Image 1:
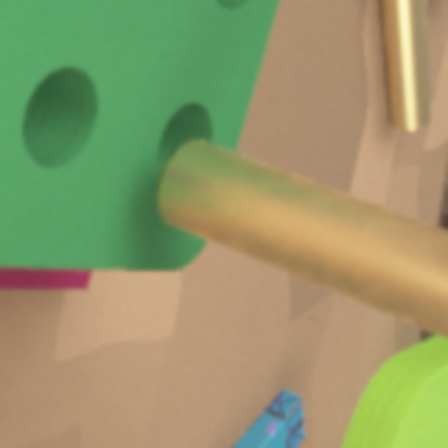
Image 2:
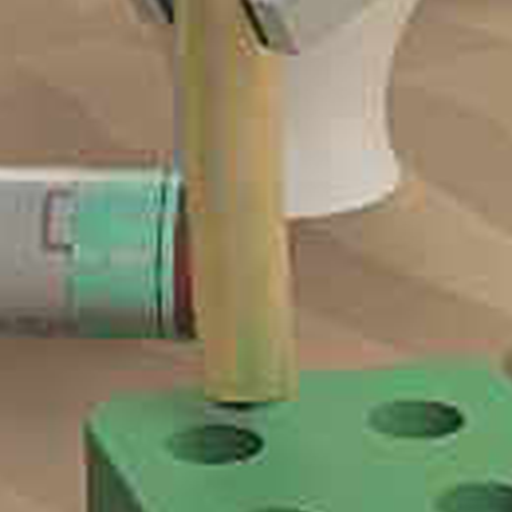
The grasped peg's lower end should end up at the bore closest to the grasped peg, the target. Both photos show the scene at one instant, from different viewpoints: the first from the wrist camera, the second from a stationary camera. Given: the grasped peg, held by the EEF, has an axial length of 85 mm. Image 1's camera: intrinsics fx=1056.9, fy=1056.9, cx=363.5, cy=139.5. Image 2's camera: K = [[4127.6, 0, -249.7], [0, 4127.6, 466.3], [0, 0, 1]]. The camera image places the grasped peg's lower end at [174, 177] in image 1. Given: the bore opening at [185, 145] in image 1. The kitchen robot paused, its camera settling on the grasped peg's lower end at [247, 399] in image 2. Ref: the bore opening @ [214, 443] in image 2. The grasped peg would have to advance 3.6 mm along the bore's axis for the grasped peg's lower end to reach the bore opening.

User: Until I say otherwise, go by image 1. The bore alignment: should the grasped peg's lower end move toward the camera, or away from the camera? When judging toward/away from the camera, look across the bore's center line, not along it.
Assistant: Away
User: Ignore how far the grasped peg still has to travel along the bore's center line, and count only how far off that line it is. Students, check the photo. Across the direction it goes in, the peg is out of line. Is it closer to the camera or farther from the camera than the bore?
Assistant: Closer
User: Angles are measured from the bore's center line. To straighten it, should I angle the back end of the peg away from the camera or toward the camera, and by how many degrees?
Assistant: Toward the camera, 2 degrees
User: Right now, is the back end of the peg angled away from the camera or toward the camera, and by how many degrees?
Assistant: Away from the camera, 2 degrees
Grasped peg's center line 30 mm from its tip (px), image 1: [368, 253]
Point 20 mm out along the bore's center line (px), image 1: [305, 182]
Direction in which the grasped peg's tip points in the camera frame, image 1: [-0.87, -0.30, 0.39]
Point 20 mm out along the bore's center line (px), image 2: [213, 296]
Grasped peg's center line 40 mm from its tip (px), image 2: [230, 97]
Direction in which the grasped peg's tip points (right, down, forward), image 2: [0.10, 0.92, 0.37]
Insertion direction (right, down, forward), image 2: [0.05, 0.91, 0.41]
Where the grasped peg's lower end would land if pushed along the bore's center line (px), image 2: [247, 425]
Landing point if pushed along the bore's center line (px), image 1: [154, 170]
